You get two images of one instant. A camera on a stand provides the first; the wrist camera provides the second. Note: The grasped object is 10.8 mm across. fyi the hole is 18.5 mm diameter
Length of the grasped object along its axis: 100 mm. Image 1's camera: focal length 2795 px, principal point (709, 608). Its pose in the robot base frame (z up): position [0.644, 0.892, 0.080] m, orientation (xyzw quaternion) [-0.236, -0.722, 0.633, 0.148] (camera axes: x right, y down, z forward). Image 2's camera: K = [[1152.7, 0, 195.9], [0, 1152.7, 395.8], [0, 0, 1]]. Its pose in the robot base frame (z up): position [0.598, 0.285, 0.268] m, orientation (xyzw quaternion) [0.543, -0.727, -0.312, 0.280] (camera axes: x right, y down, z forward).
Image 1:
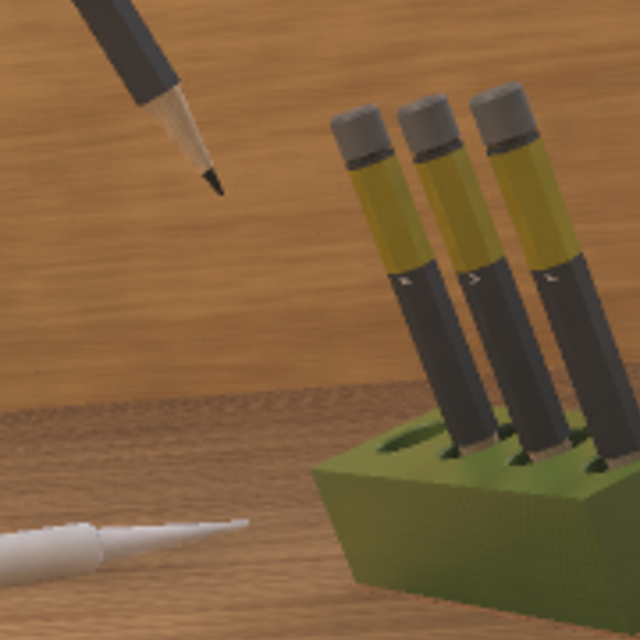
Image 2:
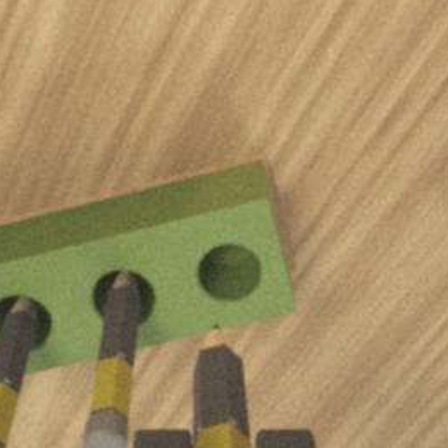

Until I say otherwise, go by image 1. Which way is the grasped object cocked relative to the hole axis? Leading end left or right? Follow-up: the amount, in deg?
10° right

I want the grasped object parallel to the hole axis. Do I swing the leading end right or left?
left

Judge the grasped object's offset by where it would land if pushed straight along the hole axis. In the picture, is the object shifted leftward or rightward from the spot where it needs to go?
It's shifted leftward.

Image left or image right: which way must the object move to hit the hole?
Image right

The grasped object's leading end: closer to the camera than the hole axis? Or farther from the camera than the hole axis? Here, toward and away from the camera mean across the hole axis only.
closer
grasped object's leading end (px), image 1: (222, 195)
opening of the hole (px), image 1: (413, 435)
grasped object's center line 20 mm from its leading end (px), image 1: (172, 114)
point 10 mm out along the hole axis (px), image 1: (397, 395)
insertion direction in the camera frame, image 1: [0.33, 0.90, 0.30]
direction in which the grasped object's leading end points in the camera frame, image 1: [0.48, 0.82, 0.32]
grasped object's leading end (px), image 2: (216, 326)
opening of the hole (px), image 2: (229, 274)
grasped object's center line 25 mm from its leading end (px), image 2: (217, 366)
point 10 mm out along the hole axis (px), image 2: (230, 290)
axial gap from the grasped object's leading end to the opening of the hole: 0.0662 m
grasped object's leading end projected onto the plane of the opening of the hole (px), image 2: (214, 208)
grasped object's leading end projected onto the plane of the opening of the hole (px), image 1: (333, 473)

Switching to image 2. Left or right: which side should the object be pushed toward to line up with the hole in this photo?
right

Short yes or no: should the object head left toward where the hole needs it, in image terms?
No
